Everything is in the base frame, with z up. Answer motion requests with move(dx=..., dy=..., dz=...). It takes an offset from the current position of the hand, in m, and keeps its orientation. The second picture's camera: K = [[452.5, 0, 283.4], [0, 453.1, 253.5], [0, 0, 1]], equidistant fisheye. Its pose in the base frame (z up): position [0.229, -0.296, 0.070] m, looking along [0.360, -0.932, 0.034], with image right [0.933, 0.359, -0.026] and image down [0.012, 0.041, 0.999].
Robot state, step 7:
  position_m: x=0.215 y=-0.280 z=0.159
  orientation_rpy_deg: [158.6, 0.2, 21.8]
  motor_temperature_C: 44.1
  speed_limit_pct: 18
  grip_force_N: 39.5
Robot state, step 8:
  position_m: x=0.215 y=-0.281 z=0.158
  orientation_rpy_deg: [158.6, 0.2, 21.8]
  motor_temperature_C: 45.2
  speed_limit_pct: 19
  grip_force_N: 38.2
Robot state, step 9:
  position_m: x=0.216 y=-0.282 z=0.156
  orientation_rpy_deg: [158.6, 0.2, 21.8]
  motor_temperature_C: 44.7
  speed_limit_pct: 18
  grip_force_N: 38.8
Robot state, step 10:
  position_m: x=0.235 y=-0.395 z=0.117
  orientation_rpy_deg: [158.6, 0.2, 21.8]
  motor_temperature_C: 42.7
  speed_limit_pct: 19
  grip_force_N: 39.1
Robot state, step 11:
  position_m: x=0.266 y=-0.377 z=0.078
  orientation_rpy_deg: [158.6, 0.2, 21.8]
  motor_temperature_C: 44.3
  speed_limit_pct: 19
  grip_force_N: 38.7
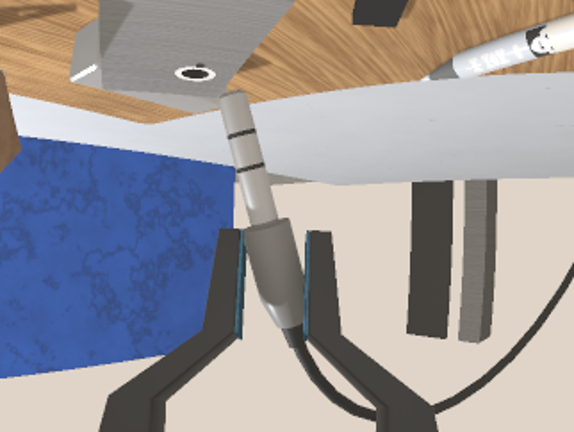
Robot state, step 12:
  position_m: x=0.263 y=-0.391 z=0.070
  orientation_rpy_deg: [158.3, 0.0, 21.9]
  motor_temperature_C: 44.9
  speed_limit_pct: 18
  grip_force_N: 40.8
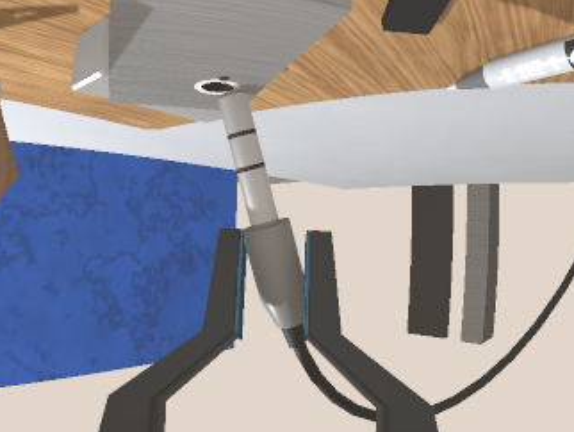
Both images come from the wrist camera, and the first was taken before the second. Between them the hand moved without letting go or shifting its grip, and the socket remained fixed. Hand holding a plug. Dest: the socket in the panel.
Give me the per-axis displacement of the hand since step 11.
x=-0.003 y=-0.014 z=-0.008
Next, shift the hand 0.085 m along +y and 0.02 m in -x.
move(dx=-0.020, dy=0.085, dz=0.000)
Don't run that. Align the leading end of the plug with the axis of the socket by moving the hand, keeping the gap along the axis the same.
move(dx=-0.003, dy=0.000, dz=0.000)
